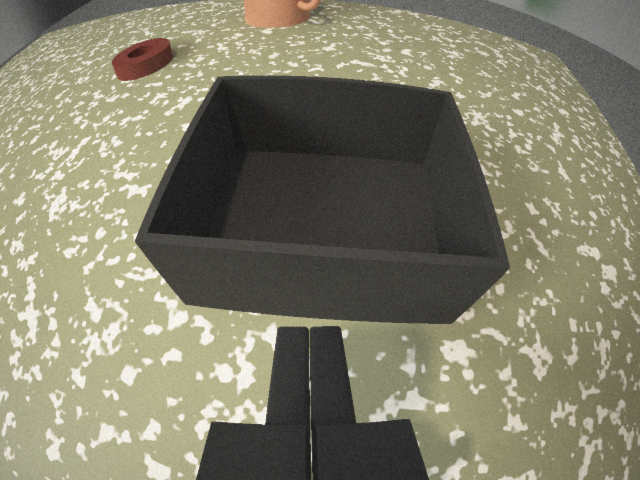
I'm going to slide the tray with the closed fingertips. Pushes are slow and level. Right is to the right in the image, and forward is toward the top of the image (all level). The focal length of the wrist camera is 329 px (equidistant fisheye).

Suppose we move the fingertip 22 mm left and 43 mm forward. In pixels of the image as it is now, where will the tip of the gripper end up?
(253, 233)

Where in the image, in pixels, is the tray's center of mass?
(326, 196)

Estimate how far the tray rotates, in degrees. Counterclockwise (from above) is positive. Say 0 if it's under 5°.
-11
